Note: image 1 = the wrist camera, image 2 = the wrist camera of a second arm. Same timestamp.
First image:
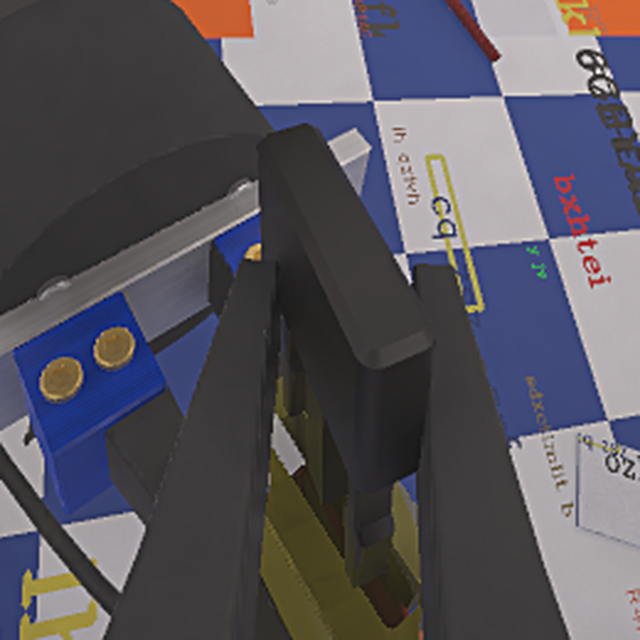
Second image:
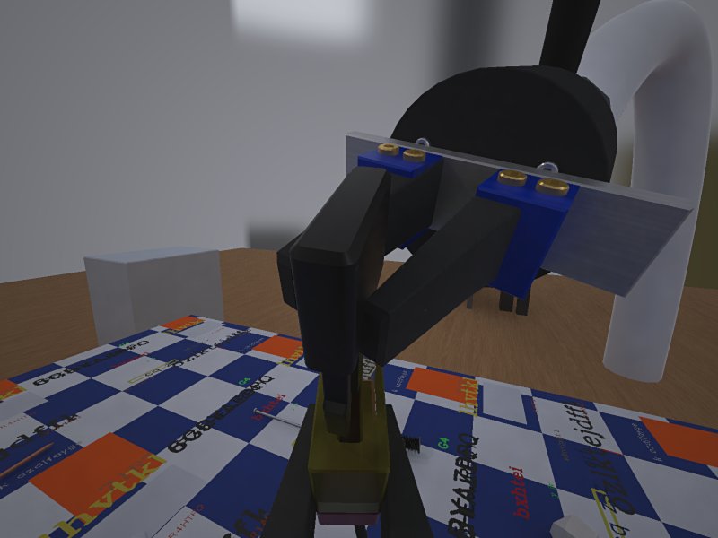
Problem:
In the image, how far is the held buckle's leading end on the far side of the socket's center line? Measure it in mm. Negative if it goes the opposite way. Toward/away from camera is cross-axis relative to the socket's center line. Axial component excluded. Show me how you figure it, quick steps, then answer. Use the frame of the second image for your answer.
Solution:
The second image: tip at [350, 384], socket at [351, 384]
The first image: tip at [330, 479], socket at [339, 507]
Let g be the gap along the axis, d the offset away from the second image's camera, and s the offset to the right in the second image
s ≈ -0.1 mm
In the second image it looks -0.1 mm out along the axis: 0.53 g + 0.85 d = -0.1
In the first image it looks 2.7 mm out along the axis: 0.43 g - 0.71 d - 0.56 s = 2.7
Solving: g = 2.9 mm, d = -1.9 mm
Final answer: -1.9
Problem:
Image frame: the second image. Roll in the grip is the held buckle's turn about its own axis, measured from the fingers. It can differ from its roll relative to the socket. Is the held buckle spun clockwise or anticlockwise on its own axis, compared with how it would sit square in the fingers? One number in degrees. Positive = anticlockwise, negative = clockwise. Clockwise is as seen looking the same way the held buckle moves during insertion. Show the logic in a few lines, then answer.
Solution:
Across its tip, its midline runs from [341, 382] to [359, 386]
Square in the fingers, that would run from [343, 379] to [358, 390]
So it's rolled about 25° anticlockwise
Final answer: 25
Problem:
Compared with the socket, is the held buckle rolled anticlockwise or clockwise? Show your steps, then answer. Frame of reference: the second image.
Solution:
Across its tip, its midline runs from [341, 382] to [359, 386]
Matched to the socket, that would run from [340, 384] to [360, 384]
So it's rolled about 13° clockwise
Final answer: clockwise
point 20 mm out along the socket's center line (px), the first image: [341, 409]
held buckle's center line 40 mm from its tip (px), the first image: [334, 251]
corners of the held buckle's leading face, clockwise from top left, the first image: [282, 401], [312, 388], [388, 571], [352, 590]
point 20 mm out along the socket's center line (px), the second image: [352, 326]
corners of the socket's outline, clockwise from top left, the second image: [342, 340], [362, 341], [363, 442], [336, 442]
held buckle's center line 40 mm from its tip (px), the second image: [352, 227]
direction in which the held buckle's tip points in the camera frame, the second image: [-0.02, 0.80, 0.60]
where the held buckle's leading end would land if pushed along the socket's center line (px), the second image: [350, 391]
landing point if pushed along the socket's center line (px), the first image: [330, 492]
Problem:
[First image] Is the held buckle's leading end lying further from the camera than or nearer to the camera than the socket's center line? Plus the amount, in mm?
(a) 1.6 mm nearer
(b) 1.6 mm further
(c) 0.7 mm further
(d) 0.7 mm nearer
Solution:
b
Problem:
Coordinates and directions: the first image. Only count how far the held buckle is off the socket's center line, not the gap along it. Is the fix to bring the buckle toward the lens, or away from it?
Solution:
Toward the lens, 1.6 mm.
